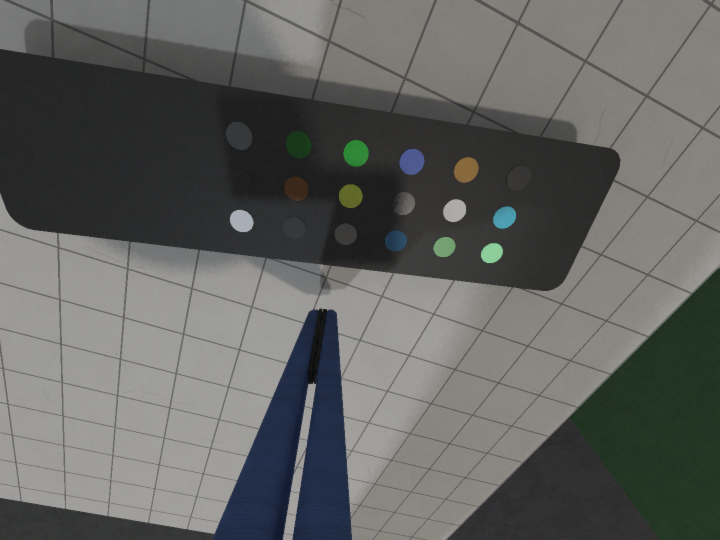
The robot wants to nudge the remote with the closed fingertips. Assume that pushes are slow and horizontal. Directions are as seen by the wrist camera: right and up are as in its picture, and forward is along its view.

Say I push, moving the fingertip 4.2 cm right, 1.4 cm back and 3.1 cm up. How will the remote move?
It slides, and turns counterclockwise by about 10° (seen from above).
